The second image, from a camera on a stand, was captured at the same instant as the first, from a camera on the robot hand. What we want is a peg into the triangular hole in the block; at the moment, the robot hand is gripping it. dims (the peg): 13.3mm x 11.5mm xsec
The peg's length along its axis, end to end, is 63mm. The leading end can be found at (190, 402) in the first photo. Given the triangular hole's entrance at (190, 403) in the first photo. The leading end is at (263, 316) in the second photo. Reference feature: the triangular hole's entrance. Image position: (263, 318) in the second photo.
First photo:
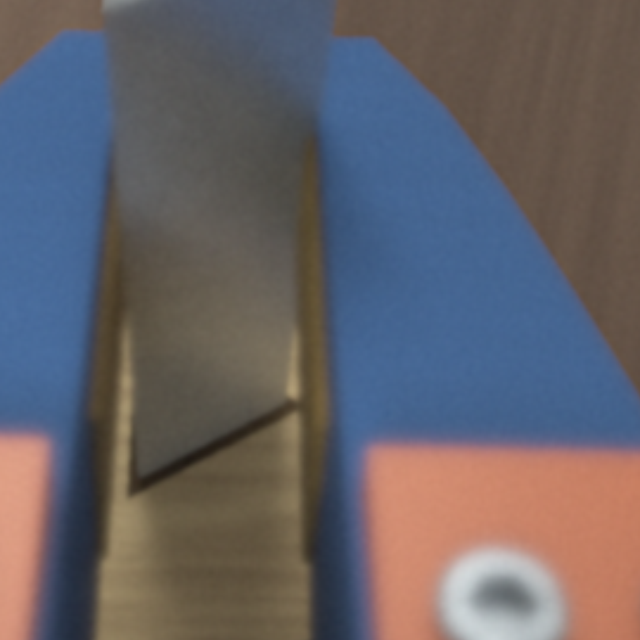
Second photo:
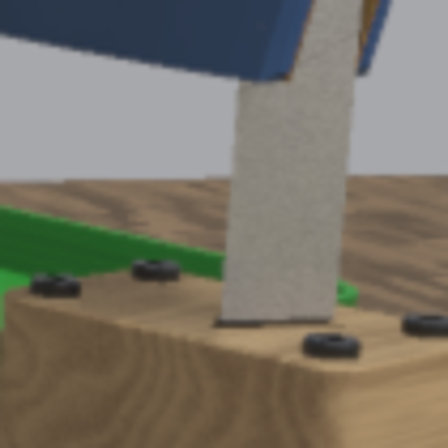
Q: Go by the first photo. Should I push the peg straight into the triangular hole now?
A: Yes. It's lined up and straight, so guide it straight in.
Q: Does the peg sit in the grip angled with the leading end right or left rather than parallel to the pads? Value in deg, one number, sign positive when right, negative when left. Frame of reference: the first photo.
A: 0
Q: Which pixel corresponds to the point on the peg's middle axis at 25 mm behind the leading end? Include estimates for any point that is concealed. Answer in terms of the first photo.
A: (190, 257)
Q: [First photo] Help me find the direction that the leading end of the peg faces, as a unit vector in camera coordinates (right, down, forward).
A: [-0.01, 0.54, 0.84]
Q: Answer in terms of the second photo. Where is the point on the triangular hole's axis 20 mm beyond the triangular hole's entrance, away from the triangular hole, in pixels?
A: (277, 137)
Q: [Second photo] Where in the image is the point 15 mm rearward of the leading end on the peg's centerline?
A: (273, 181)
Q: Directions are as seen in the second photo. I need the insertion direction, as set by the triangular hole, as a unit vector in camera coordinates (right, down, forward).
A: [-0.03, 0.98, 0.21]
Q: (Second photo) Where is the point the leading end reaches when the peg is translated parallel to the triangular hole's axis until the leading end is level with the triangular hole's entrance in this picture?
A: (263, 318)
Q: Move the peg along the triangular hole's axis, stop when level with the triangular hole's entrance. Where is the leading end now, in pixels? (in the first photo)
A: (190, 403)
